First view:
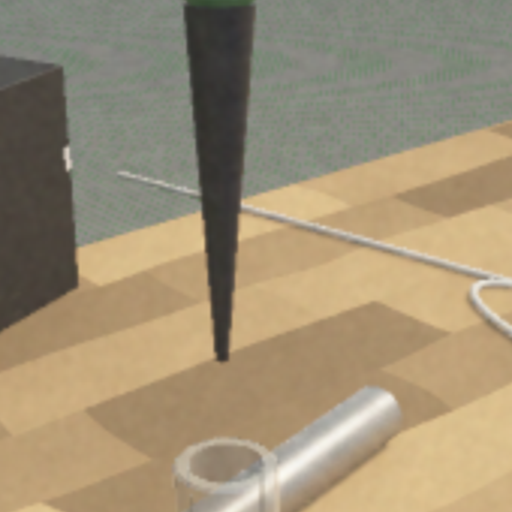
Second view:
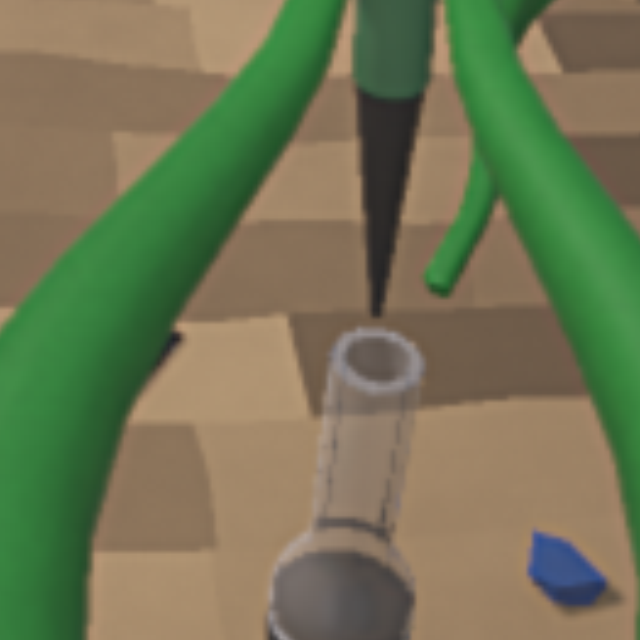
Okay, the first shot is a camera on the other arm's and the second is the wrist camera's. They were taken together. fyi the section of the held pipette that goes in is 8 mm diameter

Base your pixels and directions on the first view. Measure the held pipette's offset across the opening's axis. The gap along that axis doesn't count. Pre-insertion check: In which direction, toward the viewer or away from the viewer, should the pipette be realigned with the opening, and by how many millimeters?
Toward the viewer, 4 mm
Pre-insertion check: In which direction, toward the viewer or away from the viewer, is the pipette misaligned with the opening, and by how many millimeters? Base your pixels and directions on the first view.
Away from the viewer, 4 mm
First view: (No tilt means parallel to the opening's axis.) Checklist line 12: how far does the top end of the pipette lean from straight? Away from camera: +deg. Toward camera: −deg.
7°
